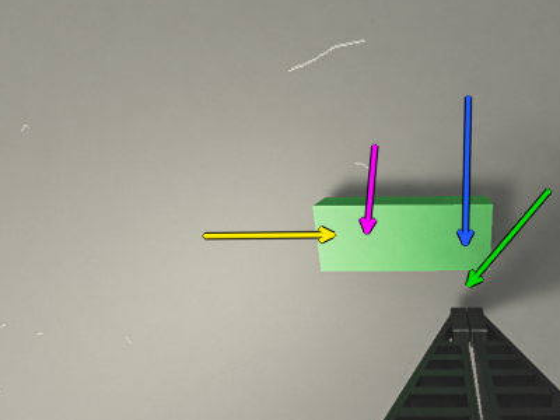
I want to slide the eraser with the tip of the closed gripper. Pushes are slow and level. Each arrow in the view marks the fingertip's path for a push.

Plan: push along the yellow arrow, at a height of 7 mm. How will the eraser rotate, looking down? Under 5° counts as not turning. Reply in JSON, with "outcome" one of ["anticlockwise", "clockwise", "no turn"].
{"outcome": "no turn"}
